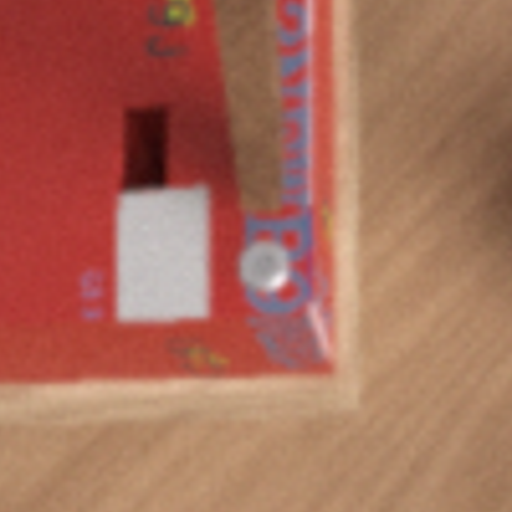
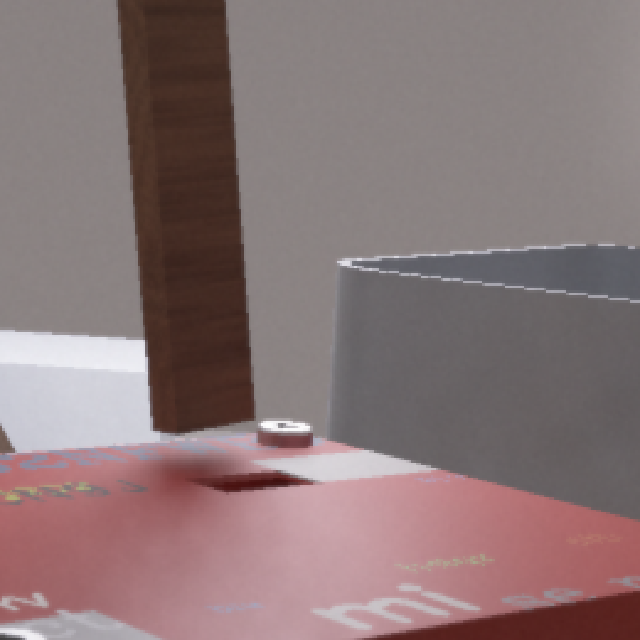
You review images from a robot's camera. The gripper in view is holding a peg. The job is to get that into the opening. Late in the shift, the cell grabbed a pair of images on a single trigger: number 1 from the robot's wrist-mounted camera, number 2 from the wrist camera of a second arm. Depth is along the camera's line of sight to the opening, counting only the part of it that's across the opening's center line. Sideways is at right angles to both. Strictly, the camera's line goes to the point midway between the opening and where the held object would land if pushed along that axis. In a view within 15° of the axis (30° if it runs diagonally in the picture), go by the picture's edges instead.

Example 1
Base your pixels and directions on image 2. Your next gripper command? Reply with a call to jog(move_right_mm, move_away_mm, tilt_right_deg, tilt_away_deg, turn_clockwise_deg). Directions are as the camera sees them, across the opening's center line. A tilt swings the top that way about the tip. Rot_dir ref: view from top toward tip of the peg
jog(5.1, -14.8, 7, 0, -2)
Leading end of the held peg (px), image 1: (264, 175)
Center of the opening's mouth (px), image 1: (142, 146)
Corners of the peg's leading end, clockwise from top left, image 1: (246, 137), (285, 137), (282, 213), (242, 213)
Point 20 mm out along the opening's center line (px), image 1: (104, 79)
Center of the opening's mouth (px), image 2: (254, 481)
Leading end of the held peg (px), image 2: (204, 425)
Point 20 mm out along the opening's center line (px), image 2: (267, 263)
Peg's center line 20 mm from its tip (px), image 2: (188, 222)
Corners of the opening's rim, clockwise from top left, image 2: (191, 480), (279, 471), (316, 482), (228, 491)
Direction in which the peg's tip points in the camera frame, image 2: [0.07, 0.98, 0.19]
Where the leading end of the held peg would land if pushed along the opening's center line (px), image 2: (202, 449)
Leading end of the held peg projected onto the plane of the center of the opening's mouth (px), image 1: (266, 182)
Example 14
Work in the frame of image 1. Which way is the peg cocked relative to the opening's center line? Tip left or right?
Left
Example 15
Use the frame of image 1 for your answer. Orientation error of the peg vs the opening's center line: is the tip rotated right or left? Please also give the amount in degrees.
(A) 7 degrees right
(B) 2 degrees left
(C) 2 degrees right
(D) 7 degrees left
D
